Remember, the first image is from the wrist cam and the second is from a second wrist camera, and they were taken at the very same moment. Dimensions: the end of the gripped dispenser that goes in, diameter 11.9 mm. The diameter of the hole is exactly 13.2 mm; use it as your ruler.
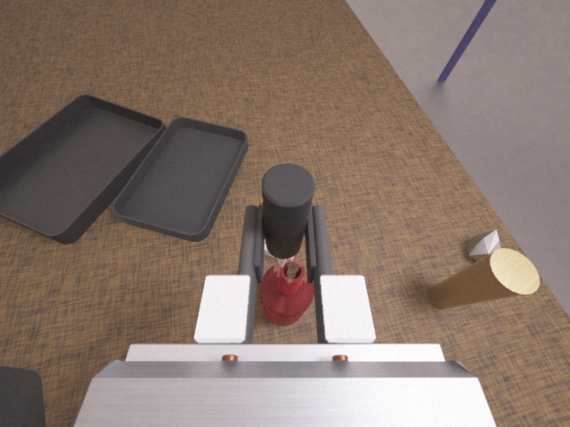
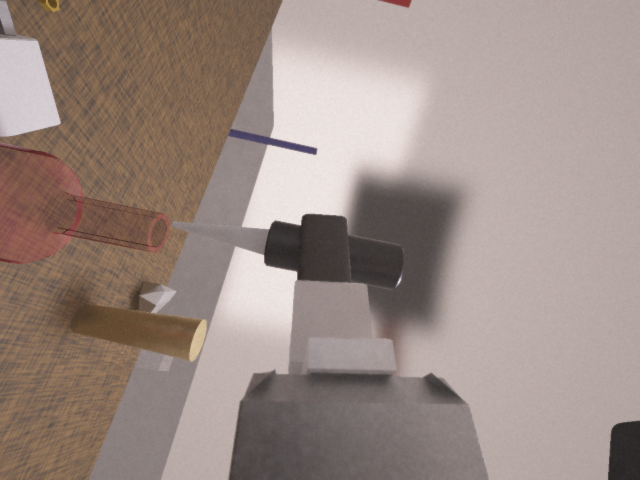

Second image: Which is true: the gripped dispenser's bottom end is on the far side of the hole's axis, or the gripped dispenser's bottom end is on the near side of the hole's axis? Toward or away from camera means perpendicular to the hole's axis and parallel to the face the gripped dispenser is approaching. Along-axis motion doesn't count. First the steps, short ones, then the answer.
The second image: leading end at x=173, y=224, hole at x=159, y=233
The first image: leading end at x=281, y=265, hole at x=292, y=270
Let g be the gap along the axis, d the offset away from the second image's camera, and s the offset downward in the second image
s ≈ -5.1 mm
In the second image it looks 4.4 mm out along the axis: 0.9 g + 0.44 d + 0.01 s = 4.4
In the first image it looks -8.1 mm across the axis (right is positive): 0.65 d + 0.76 s = -8.1
Solving: g = 8.1 mm, d = -6.5 mm
=> Near side
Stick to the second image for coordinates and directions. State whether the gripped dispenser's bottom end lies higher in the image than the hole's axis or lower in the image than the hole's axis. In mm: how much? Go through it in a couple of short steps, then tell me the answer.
Leading end at x=173, y=224, hole at x=159, y=233
Gap along the axis ≈ 8.2 mm
Pushed straight in, it lands at x=154, y=220
Its miss has a component of 11.6 px toward the top of the picture
Scale that way ≈ 2.3 px/mm
Offset = 11.6 / 2.3 = 5.0 mm
=> Higher, 5.0 mm
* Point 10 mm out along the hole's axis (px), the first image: x=293, y=265
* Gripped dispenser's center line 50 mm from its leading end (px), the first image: x=283, y=236
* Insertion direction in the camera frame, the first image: [-0.06, 0.49, 0.87]
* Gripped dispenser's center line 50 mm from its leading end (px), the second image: x=288, y=246
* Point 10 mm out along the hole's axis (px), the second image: x=181, y=237
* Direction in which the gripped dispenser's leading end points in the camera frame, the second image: [-0.98, -0.19, -0.03]
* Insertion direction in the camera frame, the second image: [-0.98, -0.20, -0.05]
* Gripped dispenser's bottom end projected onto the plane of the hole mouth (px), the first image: x=281, y=269
